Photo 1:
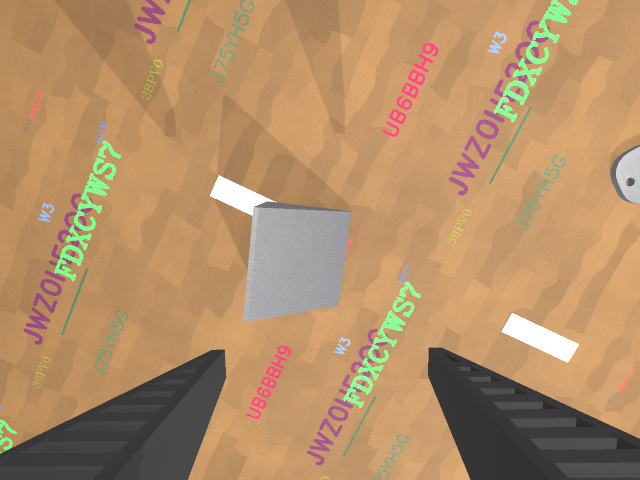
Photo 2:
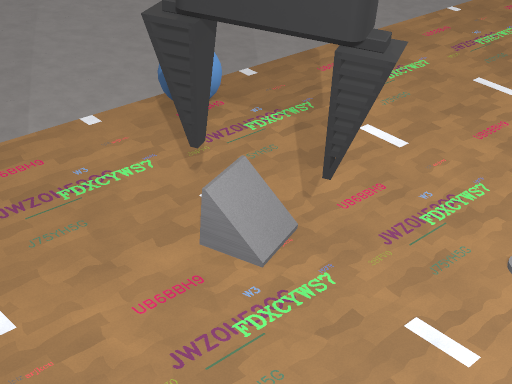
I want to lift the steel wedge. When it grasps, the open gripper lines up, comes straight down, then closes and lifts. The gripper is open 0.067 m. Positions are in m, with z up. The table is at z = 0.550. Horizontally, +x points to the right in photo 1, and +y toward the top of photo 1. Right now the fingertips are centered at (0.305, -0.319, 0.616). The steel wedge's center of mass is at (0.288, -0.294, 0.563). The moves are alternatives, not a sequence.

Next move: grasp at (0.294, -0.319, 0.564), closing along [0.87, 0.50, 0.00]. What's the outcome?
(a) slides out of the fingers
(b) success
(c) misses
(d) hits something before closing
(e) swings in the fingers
a

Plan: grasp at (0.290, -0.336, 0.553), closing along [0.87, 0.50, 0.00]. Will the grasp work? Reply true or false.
false
